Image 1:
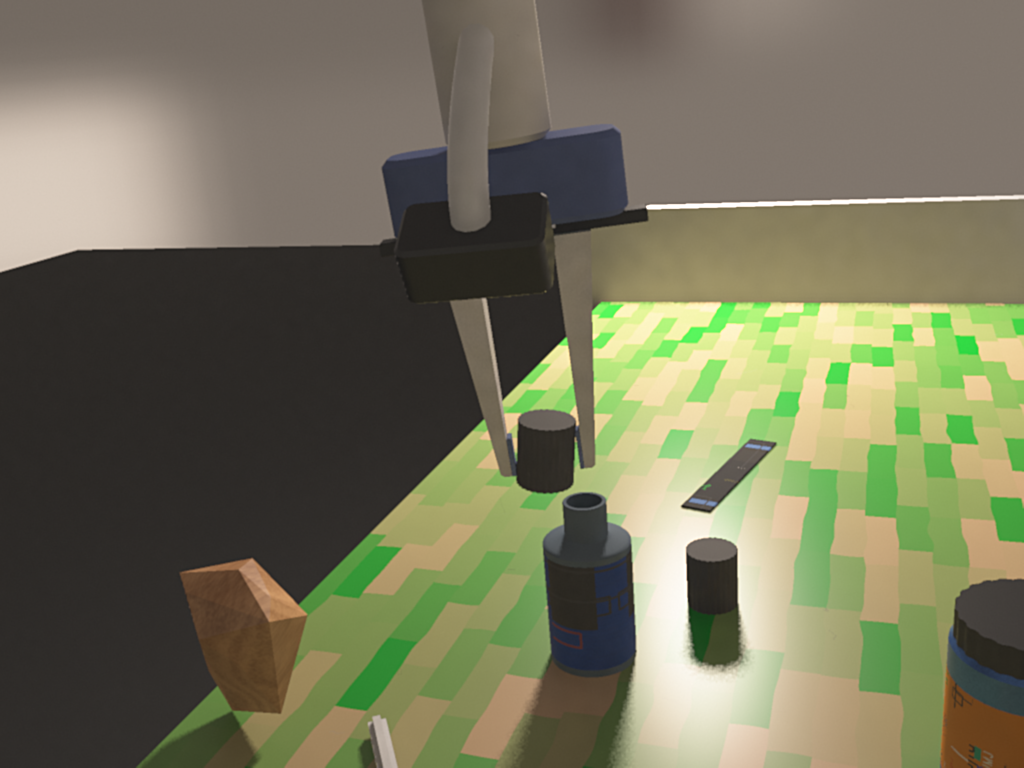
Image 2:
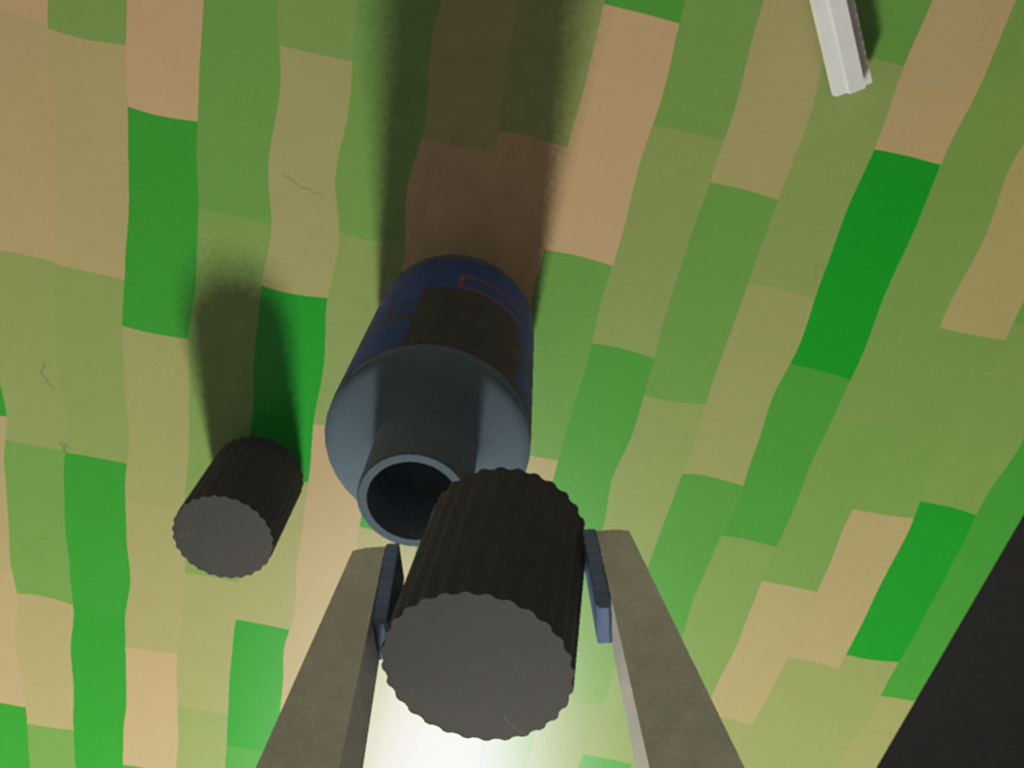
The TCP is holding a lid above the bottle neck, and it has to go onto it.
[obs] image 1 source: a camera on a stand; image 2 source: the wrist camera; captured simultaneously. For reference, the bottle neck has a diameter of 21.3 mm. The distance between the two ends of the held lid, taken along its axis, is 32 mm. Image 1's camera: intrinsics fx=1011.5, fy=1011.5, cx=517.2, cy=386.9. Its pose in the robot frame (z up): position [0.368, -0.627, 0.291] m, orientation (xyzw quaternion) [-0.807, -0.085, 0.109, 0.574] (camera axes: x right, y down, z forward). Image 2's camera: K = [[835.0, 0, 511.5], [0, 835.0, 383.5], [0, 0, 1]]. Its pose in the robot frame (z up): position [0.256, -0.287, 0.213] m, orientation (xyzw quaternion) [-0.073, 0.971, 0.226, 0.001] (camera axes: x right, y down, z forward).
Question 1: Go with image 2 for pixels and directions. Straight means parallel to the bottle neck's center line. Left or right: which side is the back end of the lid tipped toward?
Left

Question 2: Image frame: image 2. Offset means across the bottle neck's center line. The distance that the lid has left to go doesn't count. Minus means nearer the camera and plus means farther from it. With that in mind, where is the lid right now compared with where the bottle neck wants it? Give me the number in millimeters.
-3.7 mm

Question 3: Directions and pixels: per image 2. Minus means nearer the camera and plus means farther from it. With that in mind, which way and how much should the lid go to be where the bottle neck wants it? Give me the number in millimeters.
+3.7 mm
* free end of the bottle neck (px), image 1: x=584, y=500
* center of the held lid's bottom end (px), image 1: x=544, y=481
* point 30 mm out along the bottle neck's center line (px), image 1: x=580, y=442
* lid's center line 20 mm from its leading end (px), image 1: x=546, y=442
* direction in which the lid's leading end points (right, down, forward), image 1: [-0.02, 0.94, 0.33]
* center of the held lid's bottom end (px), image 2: x=507, y=535
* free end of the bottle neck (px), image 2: x=413, y=501
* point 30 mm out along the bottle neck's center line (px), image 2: x=385, y=612
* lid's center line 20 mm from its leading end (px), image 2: x=489, y=613
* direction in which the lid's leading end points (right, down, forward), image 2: [0.13, -0.43, 0.89]
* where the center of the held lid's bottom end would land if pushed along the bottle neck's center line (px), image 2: x=510, y=499
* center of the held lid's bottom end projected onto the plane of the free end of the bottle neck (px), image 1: x=546, y=502
